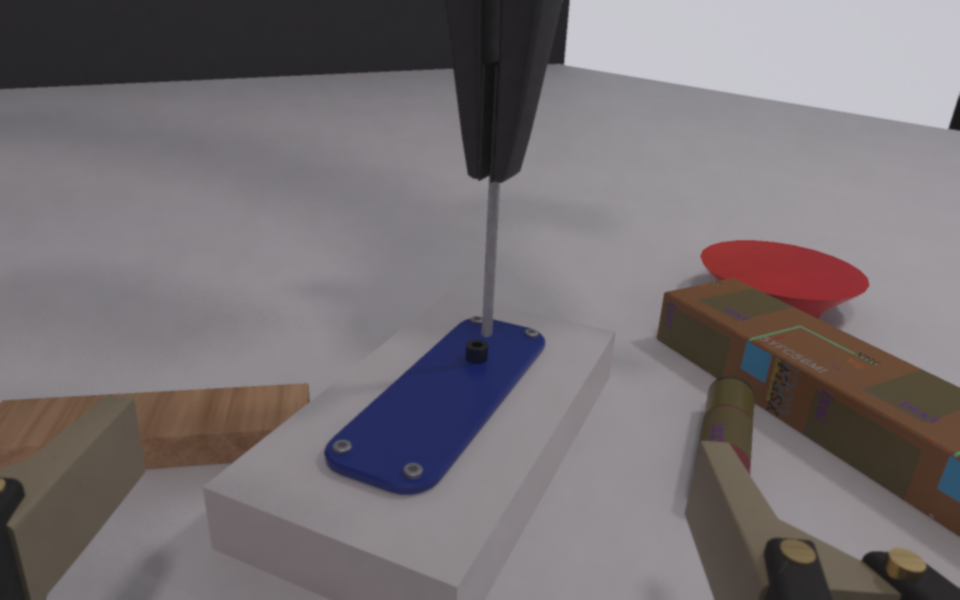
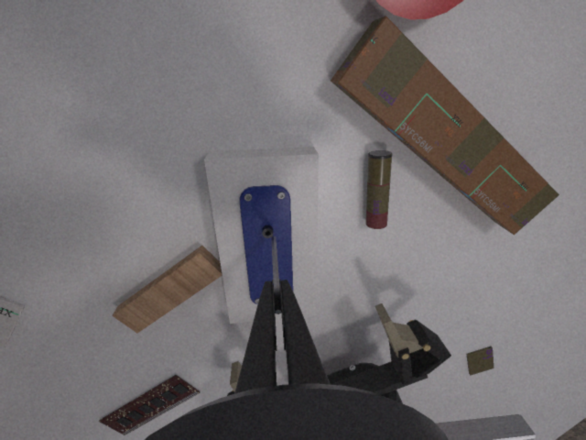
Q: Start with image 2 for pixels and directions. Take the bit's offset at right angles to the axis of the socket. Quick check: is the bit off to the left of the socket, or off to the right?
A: It's off to the right.
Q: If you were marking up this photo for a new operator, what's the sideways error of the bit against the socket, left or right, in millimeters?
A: Right, 3.3 mm
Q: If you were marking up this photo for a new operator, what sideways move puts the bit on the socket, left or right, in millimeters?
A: Left, 3.3 mm
